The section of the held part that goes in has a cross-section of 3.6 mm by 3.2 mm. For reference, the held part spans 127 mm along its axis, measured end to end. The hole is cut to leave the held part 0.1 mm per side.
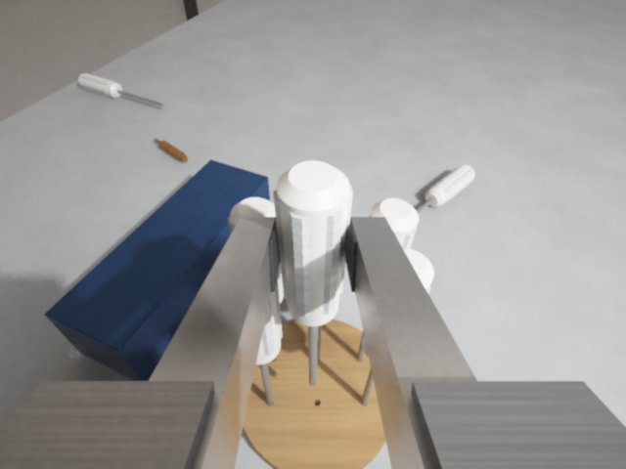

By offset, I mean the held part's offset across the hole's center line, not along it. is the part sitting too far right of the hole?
no
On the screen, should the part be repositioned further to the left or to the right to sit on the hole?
It should be repositioned further to the right.
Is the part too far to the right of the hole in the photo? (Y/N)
N
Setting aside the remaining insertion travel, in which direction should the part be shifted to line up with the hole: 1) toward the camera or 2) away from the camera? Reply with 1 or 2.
2
